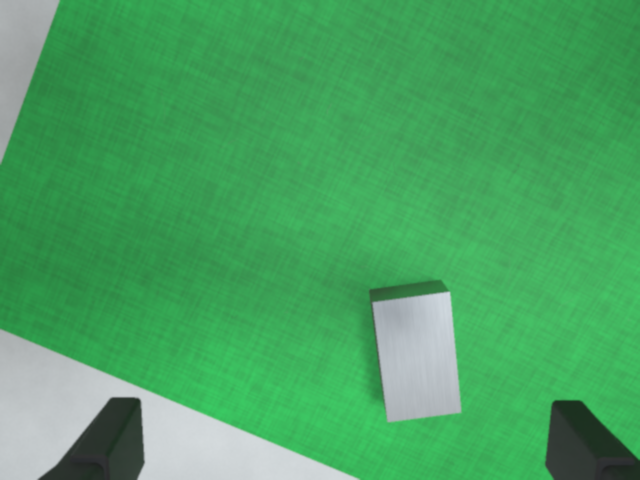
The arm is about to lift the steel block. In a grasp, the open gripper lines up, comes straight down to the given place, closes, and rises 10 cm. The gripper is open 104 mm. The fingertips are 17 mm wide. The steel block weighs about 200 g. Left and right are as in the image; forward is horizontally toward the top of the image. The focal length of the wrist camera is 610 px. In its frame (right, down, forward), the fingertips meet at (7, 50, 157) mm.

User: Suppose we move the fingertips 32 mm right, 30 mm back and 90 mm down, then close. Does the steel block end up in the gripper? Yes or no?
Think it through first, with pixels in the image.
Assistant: Open fingertips: (286, 379) and (537, 380)
Their height above the table: 9 mm
Way in: clear.
The fingers overlap it by 7 mm from their tips.
Width at the pads: 31 mm
Once gripped, the pads press on it about 5° from head-on.
Weight: about 200 g
Center of mass: (414, 350), 13 mm horizontally from the middle of where it's gripped
The pads can hold that.
Answer: Yes

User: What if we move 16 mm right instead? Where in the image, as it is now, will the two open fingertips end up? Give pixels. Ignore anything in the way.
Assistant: (206, 432) and (608, 434)

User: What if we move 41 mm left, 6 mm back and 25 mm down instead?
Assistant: (28, 405) and (377, 407)

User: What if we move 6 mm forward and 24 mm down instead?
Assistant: (164, 368) and (518, 370)

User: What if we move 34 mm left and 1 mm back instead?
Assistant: (9, 435) and (415, 437)

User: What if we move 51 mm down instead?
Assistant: (184, 351) and (491, 353)
